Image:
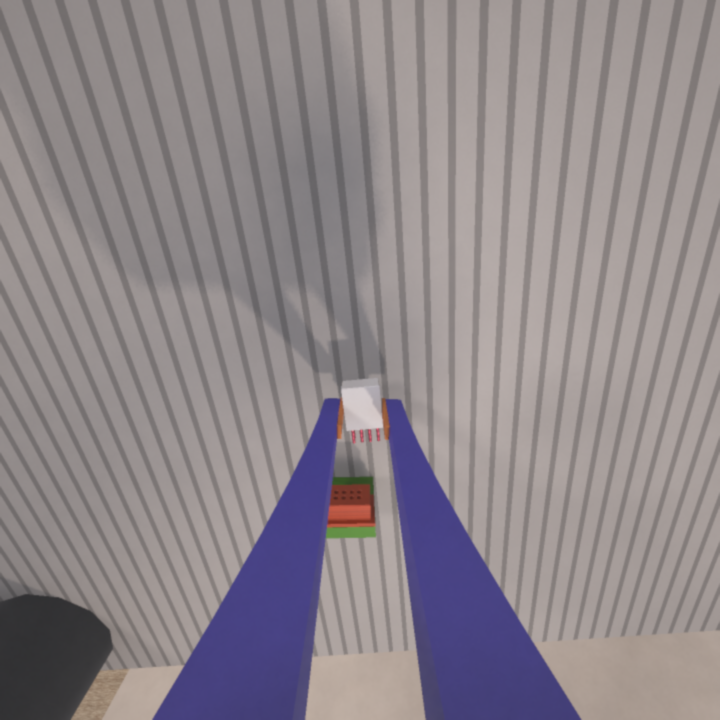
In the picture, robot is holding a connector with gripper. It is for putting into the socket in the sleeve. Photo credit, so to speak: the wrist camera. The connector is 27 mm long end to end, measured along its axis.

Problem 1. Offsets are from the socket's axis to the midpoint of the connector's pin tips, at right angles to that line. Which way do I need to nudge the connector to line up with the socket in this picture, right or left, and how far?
Left, 9.0 mm

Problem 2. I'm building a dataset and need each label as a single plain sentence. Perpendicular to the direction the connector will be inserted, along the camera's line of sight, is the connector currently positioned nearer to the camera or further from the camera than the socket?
It is positioned further from the camera.

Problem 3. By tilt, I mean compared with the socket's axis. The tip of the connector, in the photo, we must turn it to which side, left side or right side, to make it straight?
left
